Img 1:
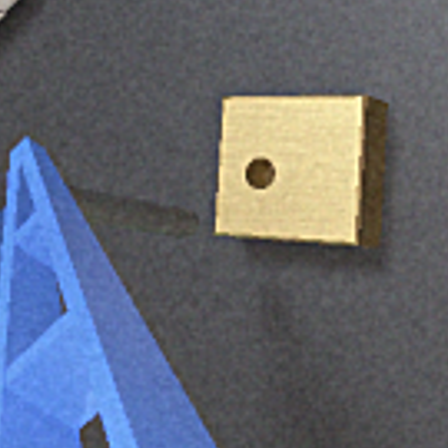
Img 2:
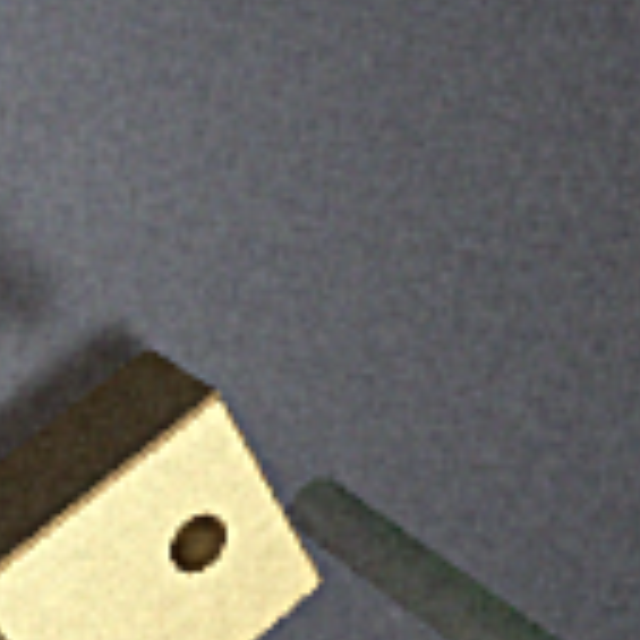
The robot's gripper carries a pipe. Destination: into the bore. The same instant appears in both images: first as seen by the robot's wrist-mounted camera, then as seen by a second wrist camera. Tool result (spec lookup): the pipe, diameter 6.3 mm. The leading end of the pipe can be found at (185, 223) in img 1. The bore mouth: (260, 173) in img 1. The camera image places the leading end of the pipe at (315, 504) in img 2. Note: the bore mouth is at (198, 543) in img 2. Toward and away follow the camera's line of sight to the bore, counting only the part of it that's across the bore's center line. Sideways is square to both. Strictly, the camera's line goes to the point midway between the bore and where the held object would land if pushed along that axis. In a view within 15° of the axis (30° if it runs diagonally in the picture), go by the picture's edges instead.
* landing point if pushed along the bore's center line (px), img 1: (229, 227)
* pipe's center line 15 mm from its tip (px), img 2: (406, 570)
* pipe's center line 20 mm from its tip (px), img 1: (139, 215)
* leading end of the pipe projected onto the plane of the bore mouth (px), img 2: (198, 428)
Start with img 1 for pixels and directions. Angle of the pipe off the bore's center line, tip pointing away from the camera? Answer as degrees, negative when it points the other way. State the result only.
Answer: 1
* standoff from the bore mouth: 21 mm
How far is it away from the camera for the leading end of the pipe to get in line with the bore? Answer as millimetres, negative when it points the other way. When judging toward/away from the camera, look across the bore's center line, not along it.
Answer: -5
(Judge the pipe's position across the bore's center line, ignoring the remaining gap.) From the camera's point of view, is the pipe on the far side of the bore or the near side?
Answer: The far side
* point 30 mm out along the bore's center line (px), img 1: (197, 160)
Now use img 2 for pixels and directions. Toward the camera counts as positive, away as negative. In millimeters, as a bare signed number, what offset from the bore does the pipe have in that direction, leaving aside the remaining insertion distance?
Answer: 10
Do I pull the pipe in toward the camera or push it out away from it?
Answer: Push it out away from the camera, 10 mm.
